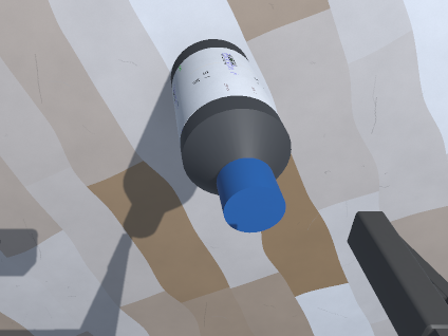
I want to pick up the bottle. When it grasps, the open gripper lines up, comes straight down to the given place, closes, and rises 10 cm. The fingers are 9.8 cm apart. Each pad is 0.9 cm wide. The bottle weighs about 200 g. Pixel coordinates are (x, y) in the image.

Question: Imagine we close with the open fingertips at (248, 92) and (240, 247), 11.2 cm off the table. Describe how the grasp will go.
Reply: It's held firmly, and lifts cleanly.
